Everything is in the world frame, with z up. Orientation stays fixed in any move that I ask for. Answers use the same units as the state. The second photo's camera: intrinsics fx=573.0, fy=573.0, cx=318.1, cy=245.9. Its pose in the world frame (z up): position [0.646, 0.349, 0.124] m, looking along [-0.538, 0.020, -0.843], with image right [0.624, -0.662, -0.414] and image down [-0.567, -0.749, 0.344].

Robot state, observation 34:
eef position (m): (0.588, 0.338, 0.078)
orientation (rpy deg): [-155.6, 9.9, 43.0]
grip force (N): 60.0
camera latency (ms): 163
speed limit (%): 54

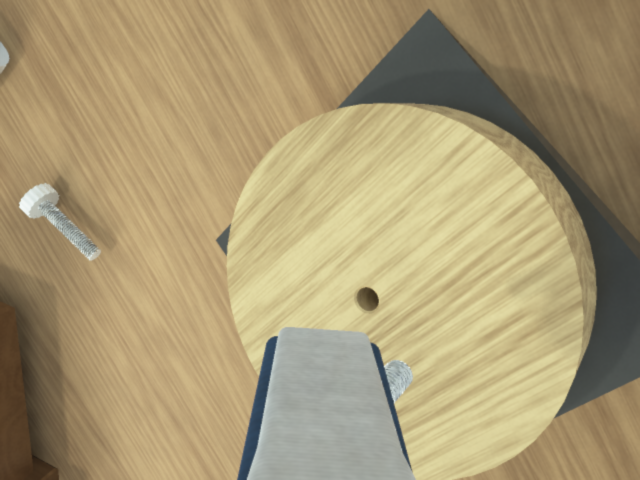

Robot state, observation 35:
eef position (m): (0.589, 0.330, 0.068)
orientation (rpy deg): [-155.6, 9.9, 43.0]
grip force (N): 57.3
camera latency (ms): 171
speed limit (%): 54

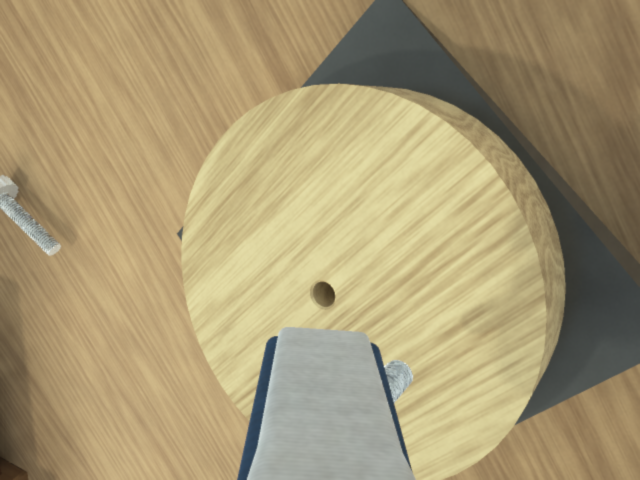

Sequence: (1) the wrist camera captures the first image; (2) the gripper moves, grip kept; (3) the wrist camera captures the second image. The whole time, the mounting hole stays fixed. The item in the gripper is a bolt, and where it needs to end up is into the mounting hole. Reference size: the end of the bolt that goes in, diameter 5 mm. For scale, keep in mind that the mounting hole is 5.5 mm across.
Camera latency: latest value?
171 ms
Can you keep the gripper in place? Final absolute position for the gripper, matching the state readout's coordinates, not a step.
(0.589, 0.330, 0.068)
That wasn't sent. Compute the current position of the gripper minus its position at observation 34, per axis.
(0.001, -0.008, -0.010)
